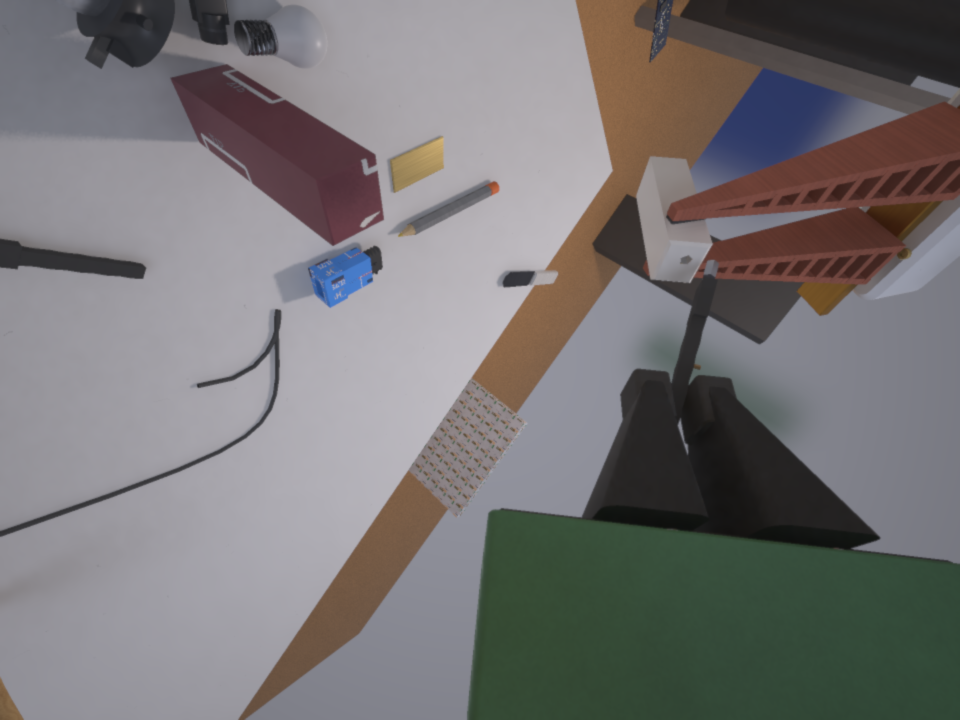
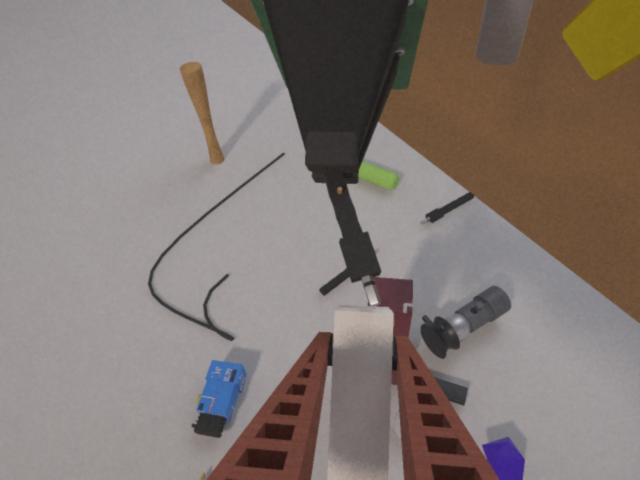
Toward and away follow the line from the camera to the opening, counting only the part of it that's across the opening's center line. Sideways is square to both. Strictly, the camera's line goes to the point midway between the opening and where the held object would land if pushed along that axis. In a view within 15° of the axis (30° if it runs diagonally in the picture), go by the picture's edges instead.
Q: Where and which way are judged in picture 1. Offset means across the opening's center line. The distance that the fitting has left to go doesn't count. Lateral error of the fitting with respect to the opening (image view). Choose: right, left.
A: Right

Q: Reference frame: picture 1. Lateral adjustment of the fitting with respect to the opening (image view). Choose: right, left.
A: Left

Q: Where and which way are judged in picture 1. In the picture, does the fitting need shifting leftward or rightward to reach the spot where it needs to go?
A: It needs shifting leftward.

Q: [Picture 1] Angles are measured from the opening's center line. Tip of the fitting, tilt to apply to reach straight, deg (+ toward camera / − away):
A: -9°

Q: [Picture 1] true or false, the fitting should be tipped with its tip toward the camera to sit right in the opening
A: false

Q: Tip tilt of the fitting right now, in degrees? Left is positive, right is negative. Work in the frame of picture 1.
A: -23°

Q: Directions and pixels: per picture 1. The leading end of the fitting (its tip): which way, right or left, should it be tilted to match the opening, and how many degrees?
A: Left, 23°
